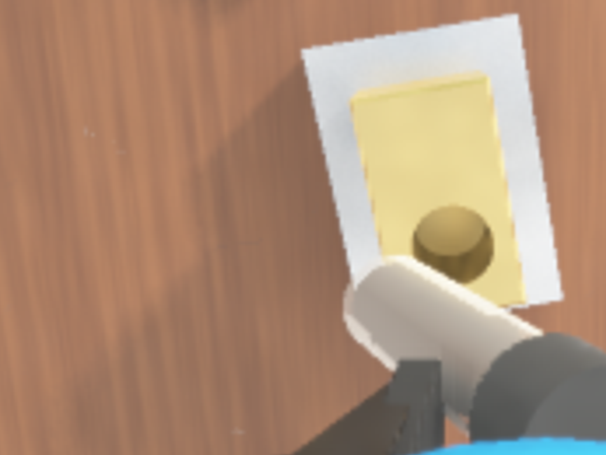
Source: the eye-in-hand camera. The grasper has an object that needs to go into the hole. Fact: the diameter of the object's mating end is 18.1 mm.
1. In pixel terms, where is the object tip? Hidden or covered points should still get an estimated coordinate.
(389,302)

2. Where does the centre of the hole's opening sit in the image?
(453,246)

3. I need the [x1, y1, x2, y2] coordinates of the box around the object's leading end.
[346, 258, 431, 344]

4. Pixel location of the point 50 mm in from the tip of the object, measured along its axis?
(506,385)

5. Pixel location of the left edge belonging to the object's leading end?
(346,307)

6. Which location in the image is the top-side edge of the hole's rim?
(451,205)

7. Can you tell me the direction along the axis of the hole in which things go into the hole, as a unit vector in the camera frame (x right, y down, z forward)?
[-0.12, -0.28, 0.95]

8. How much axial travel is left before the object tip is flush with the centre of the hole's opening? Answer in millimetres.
Hard to tell when looking along the axis: probably 32 to 56 mm. A look from the side would settle it.

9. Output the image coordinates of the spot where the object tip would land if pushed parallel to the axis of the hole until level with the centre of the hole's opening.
(395,250)

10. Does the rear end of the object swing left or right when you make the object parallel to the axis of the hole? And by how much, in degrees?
Left, 21°

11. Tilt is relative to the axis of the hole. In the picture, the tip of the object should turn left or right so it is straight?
right

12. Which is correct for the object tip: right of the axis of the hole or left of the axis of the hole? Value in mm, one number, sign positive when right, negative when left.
-13

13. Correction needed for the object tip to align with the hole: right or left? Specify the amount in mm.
Right, 13 mm

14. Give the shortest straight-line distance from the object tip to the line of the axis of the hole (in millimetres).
13 mm
